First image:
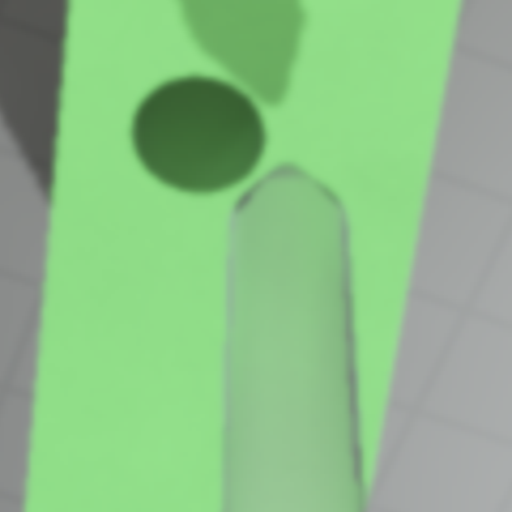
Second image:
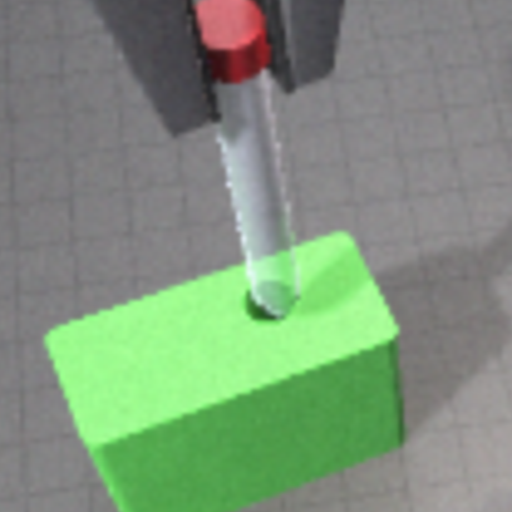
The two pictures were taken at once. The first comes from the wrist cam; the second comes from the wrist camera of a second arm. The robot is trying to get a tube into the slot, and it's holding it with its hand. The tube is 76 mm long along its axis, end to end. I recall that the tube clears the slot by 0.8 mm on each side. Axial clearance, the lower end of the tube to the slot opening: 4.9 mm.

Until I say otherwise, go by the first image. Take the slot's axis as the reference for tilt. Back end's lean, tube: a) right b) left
a
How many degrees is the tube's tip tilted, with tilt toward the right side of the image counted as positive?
-3°
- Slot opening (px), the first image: (198, 135)
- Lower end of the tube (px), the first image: (287, 174)
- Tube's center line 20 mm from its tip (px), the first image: (289, 323)
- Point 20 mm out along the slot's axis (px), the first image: (178, 277)
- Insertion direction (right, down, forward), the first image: [0.02, -0.54, 0.84]
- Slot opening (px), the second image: (269, 301)
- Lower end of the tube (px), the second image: (281, 313)
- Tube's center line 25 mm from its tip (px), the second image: (266, 235)
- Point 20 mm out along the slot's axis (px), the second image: (255, 237)
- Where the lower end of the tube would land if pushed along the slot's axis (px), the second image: (284, 327)
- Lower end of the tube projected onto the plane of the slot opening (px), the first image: (290, 141)
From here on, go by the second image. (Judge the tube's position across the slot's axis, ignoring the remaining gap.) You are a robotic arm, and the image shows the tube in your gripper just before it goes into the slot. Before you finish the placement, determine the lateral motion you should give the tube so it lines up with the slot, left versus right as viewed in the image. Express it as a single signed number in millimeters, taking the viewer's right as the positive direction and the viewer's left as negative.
-1.7 mm
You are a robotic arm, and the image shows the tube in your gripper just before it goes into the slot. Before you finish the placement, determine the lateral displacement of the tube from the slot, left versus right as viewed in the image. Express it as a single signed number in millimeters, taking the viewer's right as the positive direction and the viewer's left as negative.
+1.7 mm
